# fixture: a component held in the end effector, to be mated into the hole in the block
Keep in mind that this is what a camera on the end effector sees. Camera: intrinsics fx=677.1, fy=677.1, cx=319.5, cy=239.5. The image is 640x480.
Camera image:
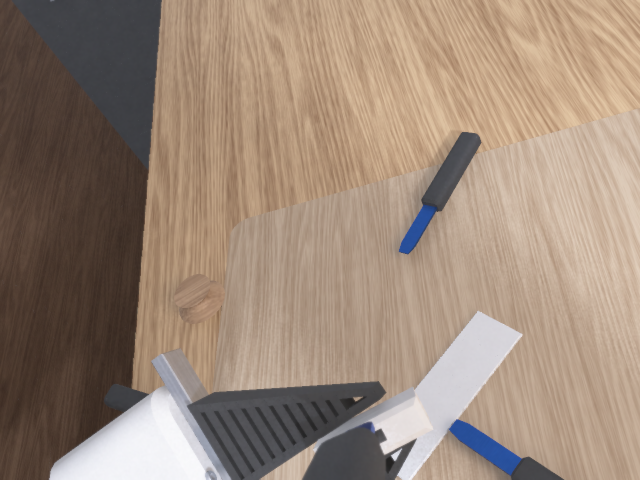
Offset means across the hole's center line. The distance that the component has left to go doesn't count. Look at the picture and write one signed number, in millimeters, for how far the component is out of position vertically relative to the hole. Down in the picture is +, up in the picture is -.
-5 mm
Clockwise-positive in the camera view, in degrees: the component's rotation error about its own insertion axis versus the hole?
4°
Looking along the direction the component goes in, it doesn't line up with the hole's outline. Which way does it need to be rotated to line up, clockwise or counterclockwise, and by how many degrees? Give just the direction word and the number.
counterclockwise 4
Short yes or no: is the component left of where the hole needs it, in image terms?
Yes
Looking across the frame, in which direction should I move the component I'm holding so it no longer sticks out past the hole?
To the right.
